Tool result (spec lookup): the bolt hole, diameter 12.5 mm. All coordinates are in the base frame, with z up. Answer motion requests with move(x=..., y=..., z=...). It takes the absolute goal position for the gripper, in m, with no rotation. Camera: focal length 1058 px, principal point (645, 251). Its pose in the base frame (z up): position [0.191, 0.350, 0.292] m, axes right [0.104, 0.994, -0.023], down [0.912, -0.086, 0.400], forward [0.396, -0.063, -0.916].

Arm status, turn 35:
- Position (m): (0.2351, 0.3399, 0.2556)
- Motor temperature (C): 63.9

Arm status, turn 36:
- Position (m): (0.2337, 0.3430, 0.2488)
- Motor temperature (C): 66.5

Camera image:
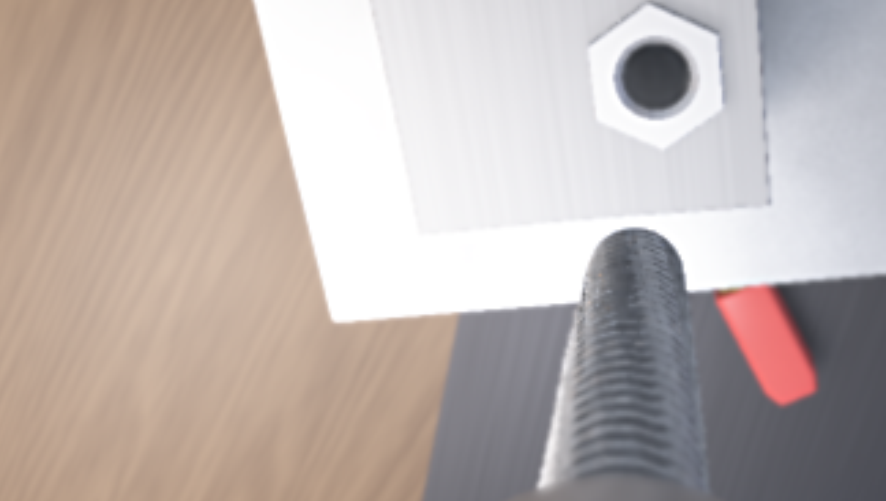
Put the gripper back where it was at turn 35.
move(x=0.2351, y=0.3399, z=0.2556)
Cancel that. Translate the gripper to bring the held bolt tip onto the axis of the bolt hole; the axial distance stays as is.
move(x=0.2291, y=0.3450, z=0.2488)
